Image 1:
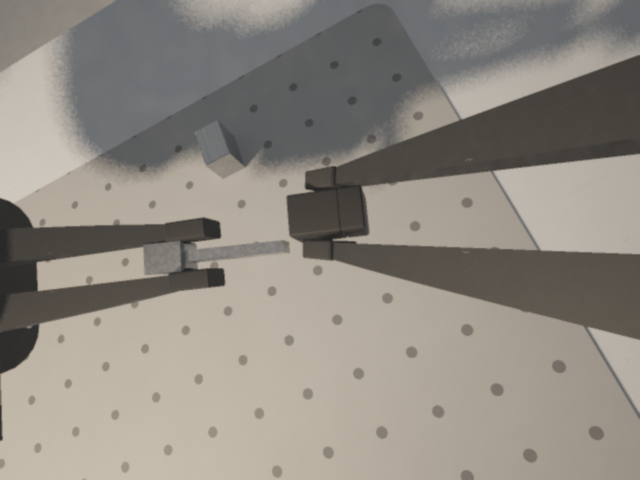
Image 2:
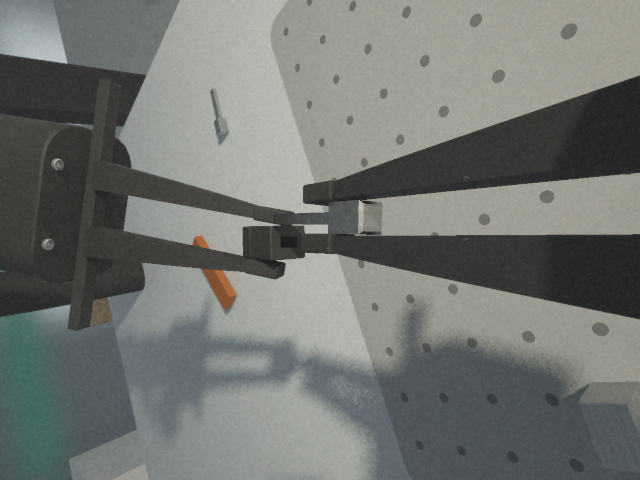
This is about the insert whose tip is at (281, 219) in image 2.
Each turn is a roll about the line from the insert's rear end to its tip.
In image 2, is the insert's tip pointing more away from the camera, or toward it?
away
